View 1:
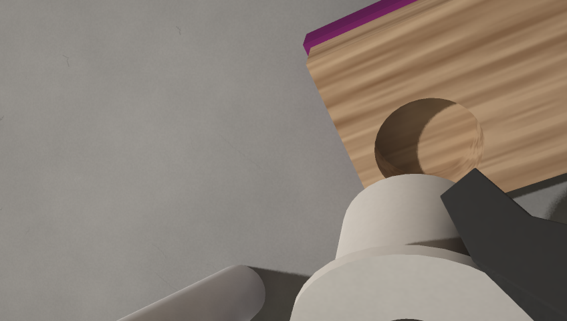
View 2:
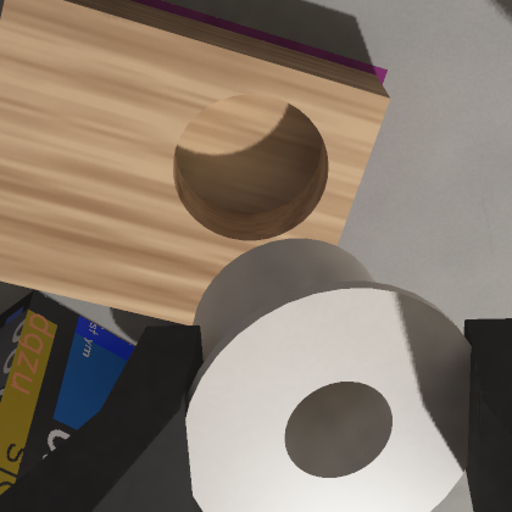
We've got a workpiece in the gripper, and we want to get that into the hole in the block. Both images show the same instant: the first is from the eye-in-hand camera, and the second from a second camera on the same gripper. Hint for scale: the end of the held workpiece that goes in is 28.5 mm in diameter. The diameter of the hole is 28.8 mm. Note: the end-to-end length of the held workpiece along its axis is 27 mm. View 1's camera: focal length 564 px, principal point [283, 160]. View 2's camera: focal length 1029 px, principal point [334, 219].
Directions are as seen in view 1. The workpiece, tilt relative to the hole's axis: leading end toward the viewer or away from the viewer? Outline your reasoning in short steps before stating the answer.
Leading end at [416, 235]
20 mm back along its center line: [413, 314]
If it were straight, that would be at [427, 305]
The difference has a component of 7.9 px away from the viewer
At about 4.91 px/mm, that's 7.9 / 4.91 = 1.6 mm
Its tail end leans asin(1.6 / 20) = 5° that way, so its leading end points toward the viewer
Answer: toward
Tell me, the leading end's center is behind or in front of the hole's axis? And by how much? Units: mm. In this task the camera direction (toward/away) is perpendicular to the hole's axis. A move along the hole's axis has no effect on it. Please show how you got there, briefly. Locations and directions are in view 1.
View 1: leading end at [416, 235], hole at [428, 148]
View 2: leading end at [289, 328], hole at [251, 169]
Let g be the gap along the axis, d the offset away from view 1's camera, and s the offset to the right in view 1
s ≈ -6.6 mm
In view 1 it looks 15.6 mm out along the axis: 0.43 g + 0.9 d + 0.04 s = 15.6
In view 2 it looks 23.6 mm out along the axis: 0.34 g - 0.79 d - 0.51 s = 23.6
Solving: g = 47.6 mm, d = -5.1 mm
Answer: 5.1 mm in front
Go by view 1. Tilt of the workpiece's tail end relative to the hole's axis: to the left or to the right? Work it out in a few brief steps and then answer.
Leading end at [416, 235]
20 mm back along its center line: [413, 314]
If it were straight, that would be at [427, 305]
The difference has a component of 16.0 px to the left
At about 6.3 px/mm, that's 16.0 / 6.3 = 2.5 mm
Its tail end leans asin(2.5 / 20) = 7° that way, so its leading end points to the right
Answer: left
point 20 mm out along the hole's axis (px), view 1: [438, 184]
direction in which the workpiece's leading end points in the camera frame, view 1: [0.22, -0.53, 0.82]
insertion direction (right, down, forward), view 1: [0.12, -0.44, 0.89]
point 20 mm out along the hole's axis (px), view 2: [256, 210]
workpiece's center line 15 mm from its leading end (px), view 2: [314, 379]
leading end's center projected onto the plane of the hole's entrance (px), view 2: [270, 207]
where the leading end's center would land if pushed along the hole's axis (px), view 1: [400, 136]
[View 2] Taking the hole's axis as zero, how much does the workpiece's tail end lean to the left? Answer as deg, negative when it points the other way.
-9
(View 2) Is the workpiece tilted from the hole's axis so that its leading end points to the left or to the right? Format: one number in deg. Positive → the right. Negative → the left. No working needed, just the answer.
-9
